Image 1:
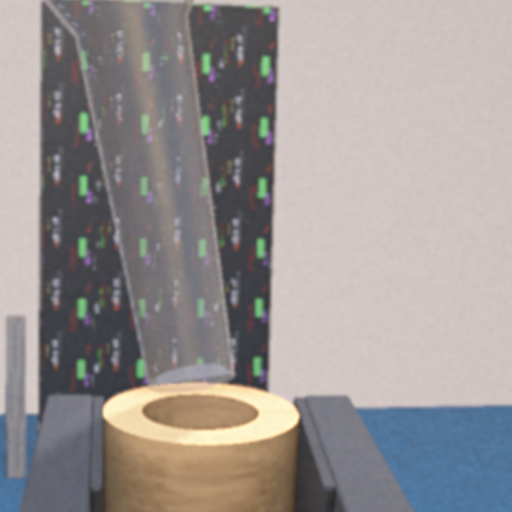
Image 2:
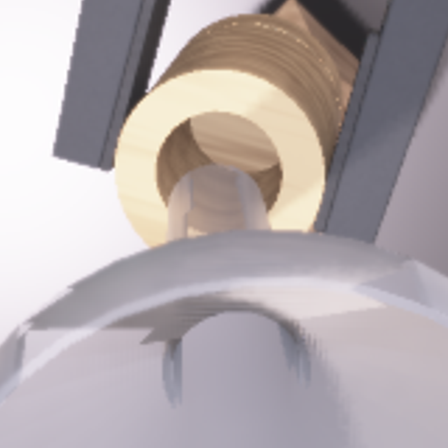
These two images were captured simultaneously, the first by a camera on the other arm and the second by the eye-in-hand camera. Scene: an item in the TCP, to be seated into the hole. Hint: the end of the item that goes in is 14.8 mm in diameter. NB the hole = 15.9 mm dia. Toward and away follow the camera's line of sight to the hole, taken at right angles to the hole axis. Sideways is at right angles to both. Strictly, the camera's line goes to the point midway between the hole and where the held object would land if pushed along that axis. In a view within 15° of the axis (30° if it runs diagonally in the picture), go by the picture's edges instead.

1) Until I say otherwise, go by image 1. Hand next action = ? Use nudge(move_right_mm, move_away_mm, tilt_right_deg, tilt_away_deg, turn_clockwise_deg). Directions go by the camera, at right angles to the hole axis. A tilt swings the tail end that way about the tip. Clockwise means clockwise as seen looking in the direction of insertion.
nudge(1.3, -3.5, 10, -2, 0)
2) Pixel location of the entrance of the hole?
(200, 411)
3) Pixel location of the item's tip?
(191, 380)
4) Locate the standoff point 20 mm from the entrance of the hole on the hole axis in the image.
(202, 266)
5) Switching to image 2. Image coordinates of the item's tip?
(216, 209)
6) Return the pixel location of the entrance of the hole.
(218, 174)
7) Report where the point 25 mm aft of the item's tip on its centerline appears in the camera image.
(225, 285)
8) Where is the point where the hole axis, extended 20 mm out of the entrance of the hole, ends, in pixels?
(198, 215)
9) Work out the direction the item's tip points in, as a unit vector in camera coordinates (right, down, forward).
[0.00, -0.37, 0.93]
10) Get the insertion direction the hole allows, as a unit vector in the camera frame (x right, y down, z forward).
[0.16, -0.29, 0.94]
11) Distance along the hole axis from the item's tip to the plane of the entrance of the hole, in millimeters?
3.3 mm
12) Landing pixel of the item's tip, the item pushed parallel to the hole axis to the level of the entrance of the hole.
(219, 202)
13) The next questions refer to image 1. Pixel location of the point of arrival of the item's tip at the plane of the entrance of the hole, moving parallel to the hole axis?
(191, 403)
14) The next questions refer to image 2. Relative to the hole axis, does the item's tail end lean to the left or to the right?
right
